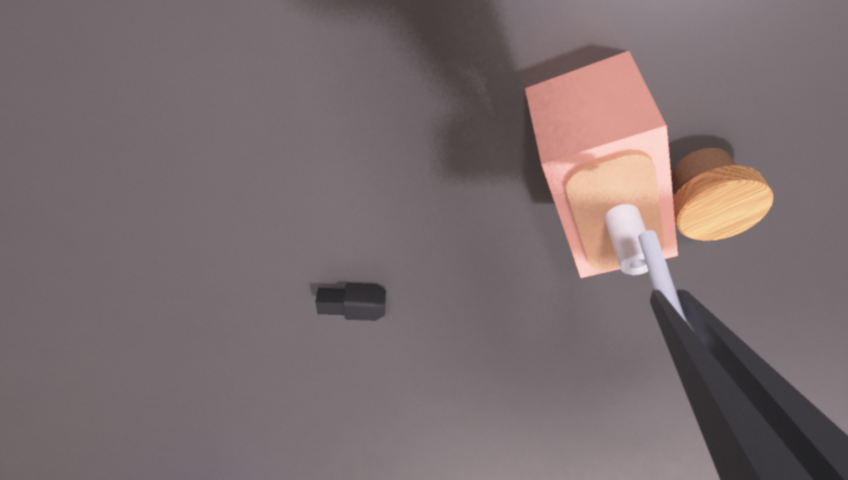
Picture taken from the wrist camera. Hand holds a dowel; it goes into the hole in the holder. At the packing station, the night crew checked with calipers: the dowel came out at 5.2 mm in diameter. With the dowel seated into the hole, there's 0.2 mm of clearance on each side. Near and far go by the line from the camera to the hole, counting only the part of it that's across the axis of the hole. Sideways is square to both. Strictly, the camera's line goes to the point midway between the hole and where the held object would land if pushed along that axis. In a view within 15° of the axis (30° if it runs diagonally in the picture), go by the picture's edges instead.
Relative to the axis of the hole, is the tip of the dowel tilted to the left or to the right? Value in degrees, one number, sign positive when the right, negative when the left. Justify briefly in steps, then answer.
Tip at [646, 235]
20 mm back along its center line: [664, 290]
If it were straight, that would be at [666, 289]
The difference has a component of 2.4 px to the left
At about 3.84 px/mm, that's 2.4 / 3.84 = 0.6 mm
Its back end leans asin(0.6 / 20) = 2° that way, so its tip points to the right
Answer: 2

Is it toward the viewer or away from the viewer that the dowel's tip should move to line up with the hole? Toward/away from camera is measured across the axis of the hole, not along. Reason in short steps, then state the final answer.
Tip at [646, 235], hole at [638, 265]
Gap along the axis ≈ 7.0 mm
Pushed straight in, it lands at [640, 219]
Its miss has a component of 43.4 px toward the viewer
Scale that way ≈ 1.76 px/mm
Offset = 43.4 / 1.76 = 24.7 mm
Answer: Away

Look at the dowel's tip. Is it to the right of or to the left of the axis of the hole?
Right
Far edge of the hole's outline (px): [640, 269]
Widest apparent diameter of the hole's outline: 17 px
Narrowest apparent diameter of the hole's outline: 9 px
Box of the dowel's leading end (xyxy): [638, 230, 656, 241]
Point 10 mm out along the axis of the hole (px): [646, 288]
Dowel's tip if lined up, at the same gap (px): [644, 281]
